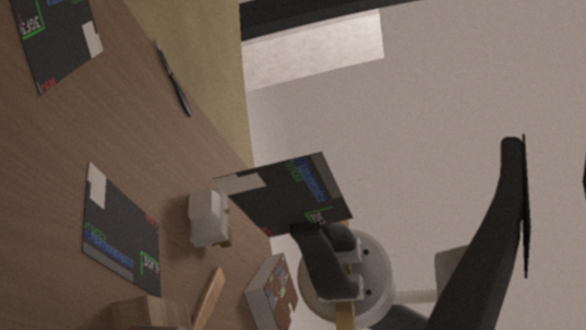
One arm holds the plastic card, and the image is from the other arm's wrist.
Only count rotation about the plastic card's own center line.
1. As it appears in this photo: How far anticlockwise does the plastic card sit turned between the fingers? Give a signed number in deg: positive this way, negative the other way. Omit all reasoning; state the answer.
+9

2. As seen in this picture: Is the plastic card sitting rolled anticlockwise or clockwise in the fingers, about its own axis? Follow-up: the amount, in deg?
9 degrees anticlockwise

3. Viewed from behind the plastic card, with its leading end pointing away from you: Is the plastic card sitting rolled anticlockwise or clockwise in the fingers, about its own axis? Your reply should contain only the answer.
clockwise
